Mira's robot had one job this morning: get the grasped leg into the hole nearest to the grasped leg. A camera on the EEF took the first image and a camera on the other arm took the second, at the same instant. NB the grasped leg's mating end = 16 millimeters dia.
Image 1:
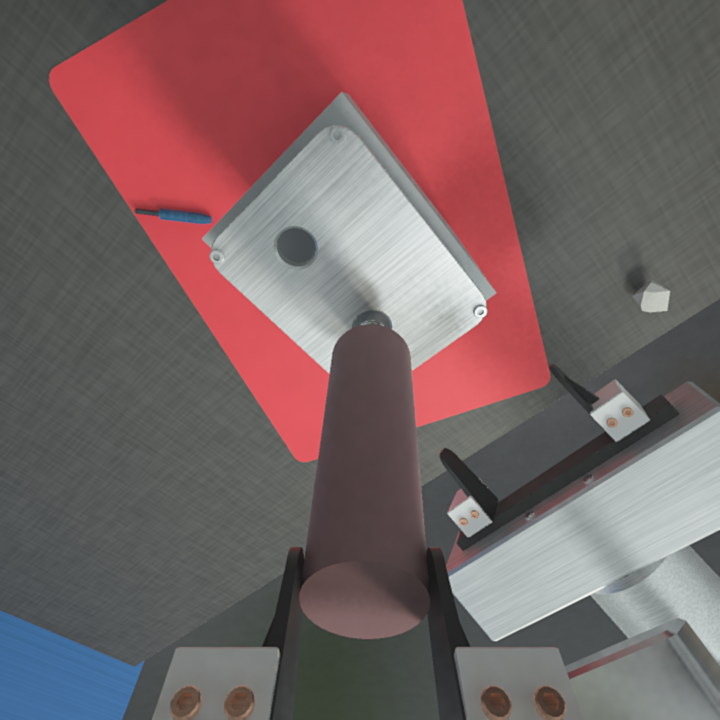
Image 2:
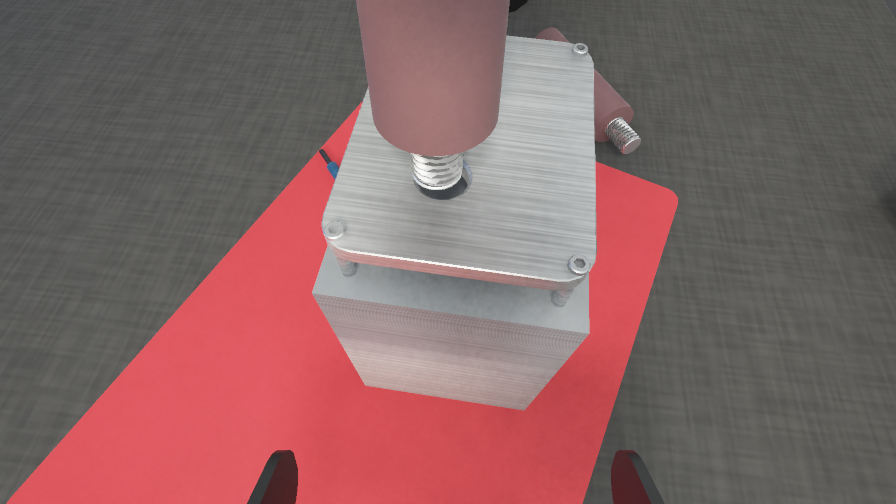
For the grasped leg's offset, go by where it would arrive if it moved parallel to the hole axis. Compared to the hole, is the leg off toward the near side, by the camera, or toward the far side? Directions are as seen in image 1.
Toward the far side, 2.1 mm.
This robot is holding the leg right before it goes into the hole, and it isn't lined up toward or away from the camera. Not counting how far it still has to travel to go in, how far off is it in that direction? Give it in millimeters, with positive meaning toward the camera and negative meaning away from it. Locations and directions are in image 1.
-2.1 mm
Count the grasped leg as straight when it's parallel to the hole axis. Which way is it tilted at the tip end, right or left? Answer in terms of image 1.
right
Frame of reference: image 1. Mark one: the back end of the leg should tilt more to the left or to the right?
right
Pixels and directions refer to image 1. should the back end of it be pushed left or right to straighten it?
right
